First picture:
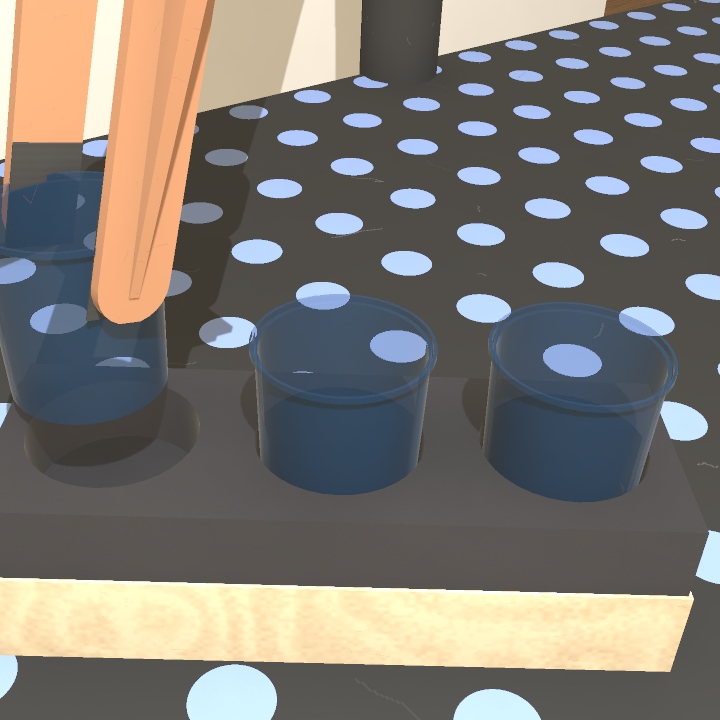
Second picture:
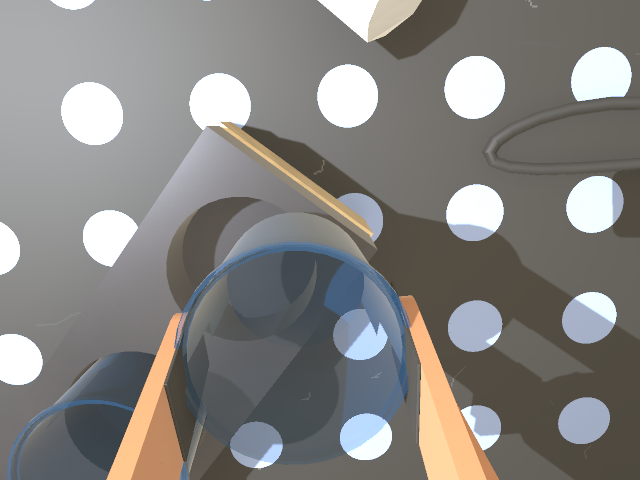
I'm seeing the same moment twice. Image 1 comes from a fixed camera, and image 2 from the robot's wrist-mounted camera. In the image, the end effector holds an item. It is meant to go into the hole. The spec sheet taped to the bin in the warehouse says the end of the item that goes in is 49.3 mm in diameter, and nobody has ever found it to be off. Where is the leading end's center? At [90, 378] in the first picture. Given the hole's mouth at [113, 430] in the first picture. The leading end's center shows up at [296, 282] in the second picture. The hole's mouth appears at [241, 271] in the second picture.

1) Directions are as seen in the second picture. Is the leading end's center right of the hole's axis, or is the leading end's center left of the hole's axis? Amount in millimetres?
19 mm right

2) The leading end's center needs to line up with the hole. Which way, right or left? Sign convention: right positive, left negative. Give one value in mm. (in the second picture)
-19

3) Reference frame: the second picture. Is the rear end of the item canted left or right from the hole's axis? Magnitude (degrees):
1° right

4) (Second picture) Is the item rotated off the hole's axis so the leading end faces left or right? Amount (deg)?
1° left

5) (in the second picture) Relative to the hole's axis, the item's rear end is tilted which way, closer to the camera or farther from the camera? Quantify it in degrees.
0°
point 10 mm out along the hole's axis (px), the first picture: [110, 404]
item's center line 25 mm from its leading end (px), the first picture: [81, 312]
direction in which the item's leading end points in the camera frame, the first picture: [-0.03, 0.84, 0.55]
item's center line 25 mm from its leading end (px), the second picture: [295, 307]
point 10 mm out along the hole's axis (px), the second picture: [238, 279]
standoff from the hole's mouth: 7 mm
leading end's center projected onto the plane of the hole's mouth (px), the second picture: [296, 276]
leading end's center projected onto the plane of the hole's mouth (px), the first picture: [93, 396]

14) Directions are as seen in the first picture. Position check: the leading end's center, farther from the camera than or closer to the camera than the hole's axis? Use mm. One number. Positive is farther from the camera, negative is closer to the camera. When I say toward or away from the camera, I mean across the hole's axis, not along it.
19
